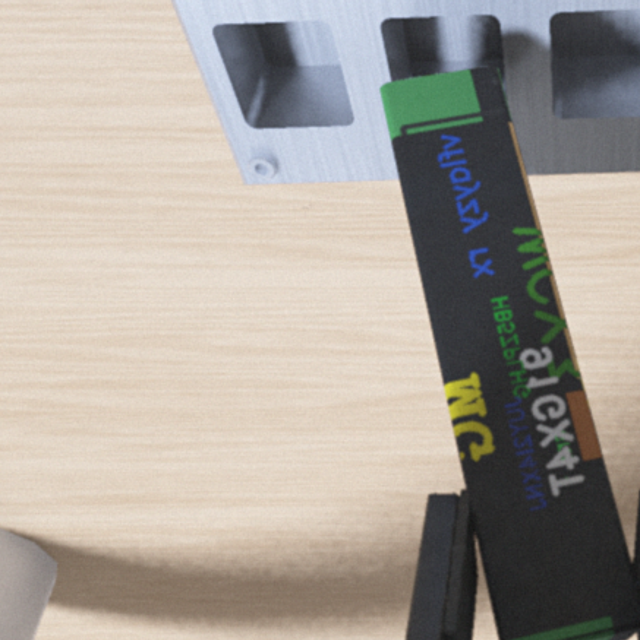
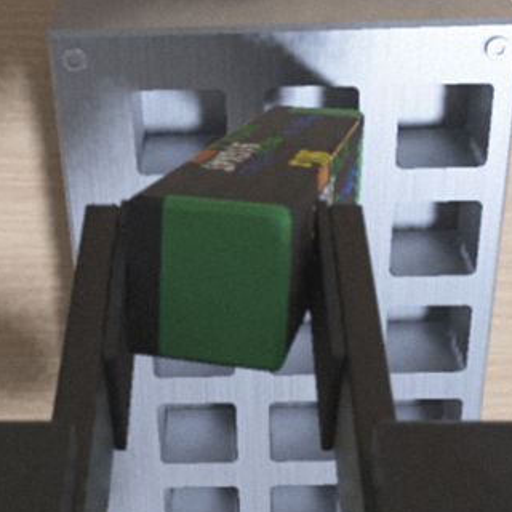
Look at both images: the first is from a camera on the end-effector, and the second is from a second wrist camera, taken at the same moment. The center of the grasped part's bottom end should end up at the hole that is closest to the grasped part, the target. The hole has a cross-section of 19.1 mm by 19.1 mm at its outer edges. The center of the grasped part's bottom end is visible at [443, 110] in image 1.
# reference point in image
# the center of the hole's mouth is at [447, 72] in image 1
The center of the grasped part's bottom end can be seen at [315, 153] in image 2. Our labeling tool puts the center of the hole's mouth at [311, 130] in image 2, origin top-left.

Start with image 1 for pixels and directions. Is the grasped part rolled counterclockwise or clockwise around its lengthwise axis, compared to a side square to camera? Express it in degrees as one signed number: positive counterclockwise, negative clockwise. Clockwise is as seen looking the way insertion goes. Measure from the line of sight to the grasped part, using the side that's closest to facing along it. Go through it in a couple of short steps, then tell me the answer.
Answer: Across its leading end, its midline runs from [391, 119] to [493, 102]
Square to the camera, that would run from [392, 122] to [493, 99]
So it's rolled about 4° clockwise
So: -4
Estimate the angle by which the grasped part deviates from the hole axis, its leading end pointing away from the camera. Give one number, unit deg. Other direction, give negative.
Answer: -14
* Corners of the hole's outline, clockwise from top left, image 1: [378, 18], [499, 13], [509, 120], [399, 124]
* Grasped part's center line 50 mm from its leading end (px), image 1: [512, 398]
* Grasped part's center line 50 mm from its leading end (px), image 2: [266, 211]
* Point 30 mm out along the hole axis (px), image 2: [324, 203]
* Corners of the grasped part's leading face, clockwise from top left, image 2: [275, 108], [360, 114], [355, 198], [272, 191]
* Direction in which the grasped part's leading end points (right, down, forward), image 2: [0.23, -0.16, 0.96]
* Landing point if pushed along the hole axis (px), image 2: [311, 130]
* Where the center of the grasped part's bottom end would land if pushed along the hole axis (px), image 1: [447, 72]
